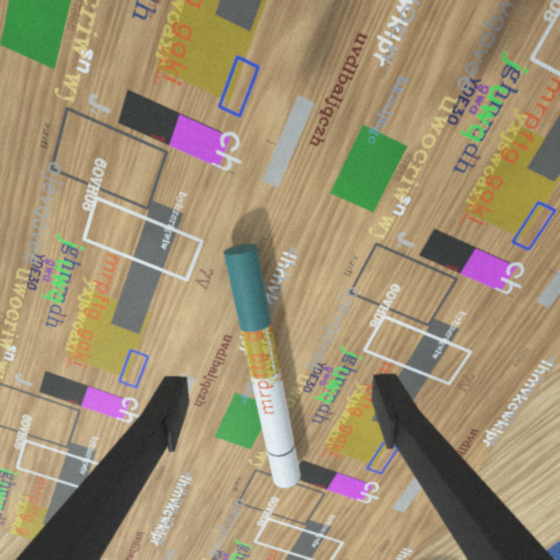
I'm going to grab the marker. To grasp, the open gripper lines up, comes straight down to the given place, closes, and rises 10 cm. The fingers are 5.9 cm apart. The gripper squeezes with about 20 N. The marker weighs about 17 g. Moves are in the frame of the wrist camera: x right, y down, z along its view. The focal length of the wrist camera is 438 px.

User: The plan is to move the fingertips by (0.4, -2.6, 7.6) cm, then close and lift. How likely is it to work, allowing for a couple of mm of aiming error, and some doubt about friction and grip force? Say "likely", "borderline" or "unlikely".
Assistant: likely

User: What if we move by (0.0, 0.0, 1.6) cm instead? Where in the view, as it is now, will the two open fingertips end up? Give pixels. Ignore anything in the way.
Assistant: (198, 378) and (362, 376)

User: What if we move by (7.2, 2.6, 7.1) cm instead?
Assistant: (368, 407) and (490, 405)

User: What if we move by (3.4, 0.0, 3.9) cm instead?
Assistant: (292, 365) and (435, 364)

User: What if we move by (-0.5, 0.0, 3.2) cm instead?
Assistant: (192, 369) and (341, 367)

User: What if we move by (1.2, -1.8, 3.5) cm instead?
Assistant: (236, 322) and (383, 320)

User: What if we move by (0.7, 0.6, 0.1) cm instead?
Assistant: (210, 405) and (391, 403)

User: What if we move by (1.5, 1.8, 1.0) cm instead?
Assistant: (239, 434) and (410, 432)

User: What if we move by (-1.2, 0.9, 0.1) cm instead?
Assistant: (151, 416) and (333, 414)
